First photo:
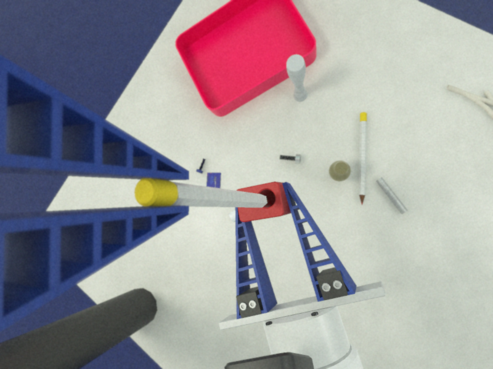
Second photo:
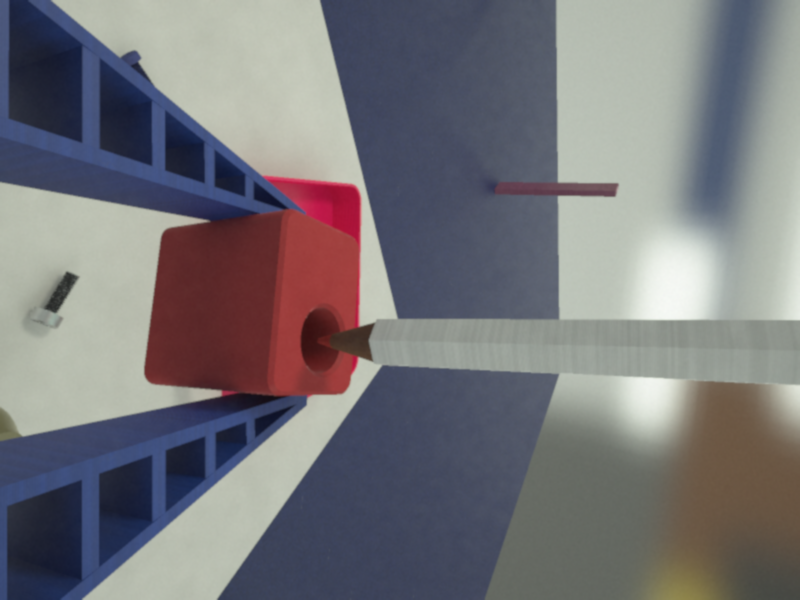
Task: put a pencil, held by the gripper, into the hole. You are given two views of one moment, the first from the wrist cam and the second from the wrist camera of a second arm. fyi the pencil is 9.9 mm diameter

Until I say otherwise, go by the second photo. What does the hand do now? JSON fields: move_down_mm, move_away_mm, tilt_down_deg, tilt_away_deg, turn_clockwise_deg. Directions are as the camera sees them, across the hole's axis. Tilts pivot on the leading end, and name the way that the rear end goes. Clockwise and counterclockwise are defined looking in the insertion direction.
{"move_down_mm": -0.1, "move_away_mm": 2.2, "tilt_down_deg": -1, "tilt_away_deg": -3, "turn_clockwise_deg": 0}
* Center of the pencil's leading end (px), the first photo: (267, 201)
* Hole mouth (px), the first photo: (266, 198)
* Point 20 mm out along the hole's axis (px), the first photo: (257, 199)
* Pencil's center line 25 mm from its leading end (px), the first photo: (256, 200)
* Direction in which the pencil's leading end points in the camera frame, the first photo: [0.37, 0.07, 0.93]
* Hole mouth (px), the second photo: (324, 340)
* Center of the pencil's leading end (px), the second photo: (318, 340)
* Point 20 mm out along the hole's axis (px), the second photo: (408, 341)
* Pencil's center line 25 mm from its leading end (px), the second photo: (429, 343)
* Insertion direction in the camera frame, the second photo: [-0.88, 0.03, 0.48]
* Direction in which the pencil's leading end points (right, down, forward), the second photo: [-0.90, 0.01, 0.44]
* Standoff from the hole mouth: 0.2 mm
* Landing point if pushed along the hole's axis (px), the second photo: (318, 340)
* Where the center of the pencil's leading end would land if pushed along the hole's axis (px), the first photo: (267, 201)
